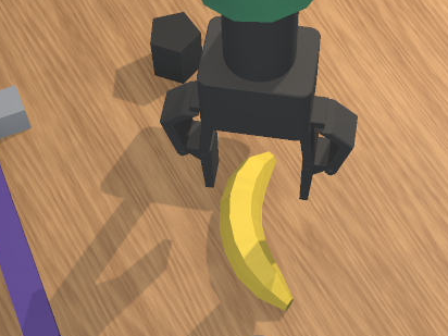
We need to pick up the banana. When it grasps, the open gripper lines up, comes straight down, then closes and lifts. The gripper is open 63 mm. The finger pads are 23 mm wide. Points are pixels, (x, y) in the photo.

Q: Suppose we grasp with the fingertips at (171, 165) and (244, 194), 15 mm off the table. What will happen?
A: A finger hits the banana on the way in.
